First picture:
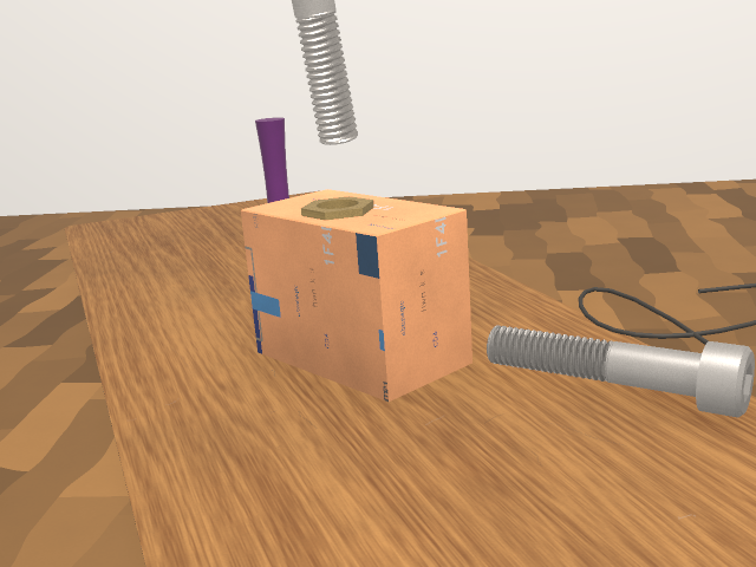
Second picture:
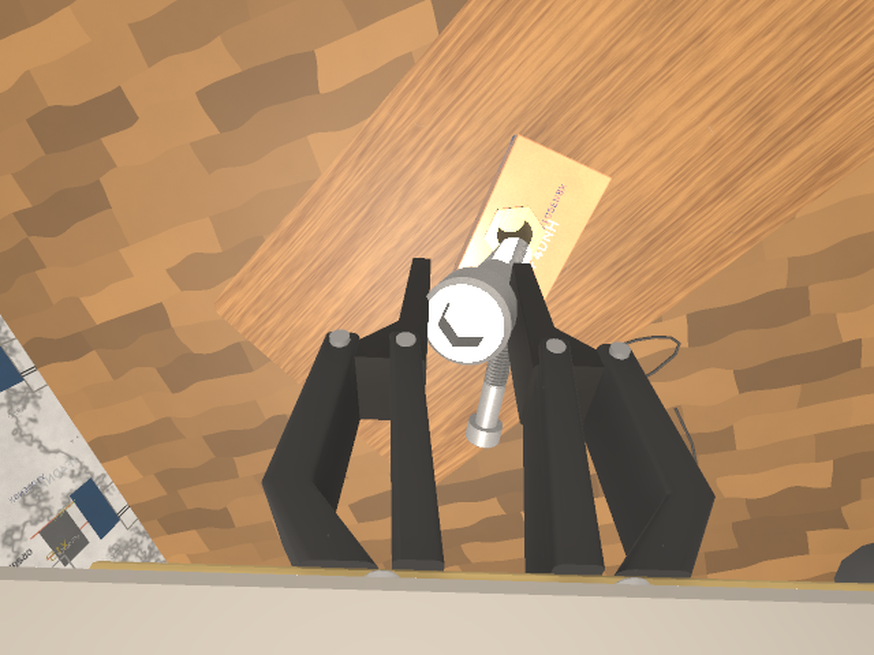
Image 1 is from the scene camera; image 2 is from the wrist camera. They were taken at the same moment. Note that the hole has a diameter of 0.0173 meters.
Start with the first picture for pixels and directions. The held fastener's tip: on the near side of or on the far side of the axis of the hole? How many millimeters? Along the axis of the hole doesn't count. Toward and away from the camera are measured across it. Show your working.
Tip at (338, 138), hole at (337, 204)
Gap along the axis ≈ 26.5 mm
Pushed straight in, it lands at (344, 204)
Its miss has a component of 1.4 px to the near side
Scale that way ≈ 0.51 px/mm
Offset = 1.4 / 0.51 = 2.7 mm
So: 2.7 mm to the near side
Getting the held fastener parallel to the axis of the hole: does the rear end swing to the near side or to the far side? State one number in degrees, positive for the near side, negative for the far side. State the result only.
-9
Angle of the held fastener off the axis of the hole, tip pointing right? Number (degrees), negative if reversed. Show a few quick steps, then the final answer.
Tip at (338, 138)
50 mm back along its center line: (314, 7)
If it were straight, that would be at (327, 4)
The difference has a component of 13.5 px left
At about 2.7 px/mm, that's 13.5 / 2.7 = 5.0 mm
Its rear end leans asin(5.0 / 50) = 6° that way, so its tip points right
So: 6
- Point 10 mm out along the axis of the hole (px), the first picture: (335, 179)
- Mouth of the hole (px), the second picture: (514, 235)
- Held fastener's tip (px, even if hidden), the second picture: (513, 254)
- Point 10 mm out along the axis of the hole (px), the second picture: (515, 238)
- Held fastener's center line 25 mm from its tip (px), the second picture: (505, 266)
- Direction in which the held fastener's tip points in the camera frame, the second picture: [0.28, -0.33, 0.90]
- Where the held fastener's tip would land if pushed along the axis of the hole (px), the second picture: (511, 242)
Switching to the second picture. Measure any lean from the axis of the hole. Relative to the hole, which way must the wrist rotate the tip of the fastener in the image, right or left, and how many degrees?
Left, 10 degrees
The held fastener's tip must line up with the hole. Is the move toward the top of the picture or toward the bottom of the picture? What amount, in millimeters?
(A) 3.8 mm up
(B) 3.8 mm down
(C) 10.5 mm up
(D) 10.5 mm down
A
